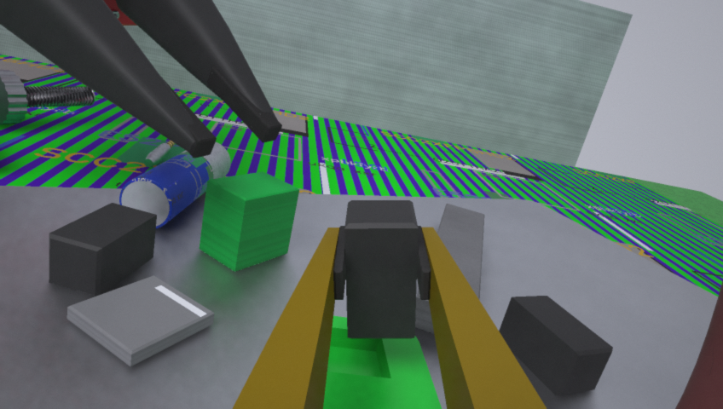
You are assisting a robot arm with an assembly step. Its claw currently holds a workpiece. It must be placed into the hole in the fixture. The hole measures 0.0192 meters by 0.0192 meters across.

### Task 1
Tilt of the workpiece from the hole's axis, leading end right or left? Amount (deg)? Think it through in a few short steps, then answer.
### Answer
Leading end at [380, 321]
30 mm back along its center line: [380, 216]
If it were straight, that would be at [408, 218]
The difference has a component of 27.6 px left
At about 4.13 px/mm, that's 27.6 / 4.13 = 6.7 mm
Its rear end leans asin(6.7 / 30) = 13° that way, so its leading end points right
Answer: 13° right

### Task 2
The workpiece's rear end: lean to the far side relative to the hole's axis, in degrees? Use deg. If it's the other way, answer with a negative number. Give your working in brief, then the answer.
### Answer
If it were straight, the workpiece would be seen about 58° from end-on
It's seen about 56° from end-on
Its rear end leans 58 - 56 = 2° to the near side, so its leading end points to the far side
Answer: -2

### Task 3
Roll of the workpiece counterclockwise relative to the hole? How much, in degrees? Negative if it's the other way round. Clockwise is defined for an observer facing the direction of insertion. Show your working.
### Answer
Across its leading end, its midline runs from [352, 321] to [408, 321]
Matched to the hole, that would run from [352, 323] to [408, 319]
So it's rolled about 7° clockwise
Answer: -7

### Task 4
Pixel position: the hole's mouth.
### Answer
[351, 350]

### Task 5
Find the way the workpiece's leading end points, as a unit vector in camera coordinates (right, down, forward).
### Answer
[0.01, 0.93, 0.36]

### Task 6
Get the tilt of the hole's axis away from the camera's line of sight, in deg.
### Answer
54

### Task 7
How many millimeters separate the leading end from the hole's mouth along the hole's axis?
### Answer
10.7 mm

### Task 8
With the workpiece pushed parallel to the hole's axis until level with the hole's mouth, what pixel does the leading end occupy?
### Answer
[371, 354]
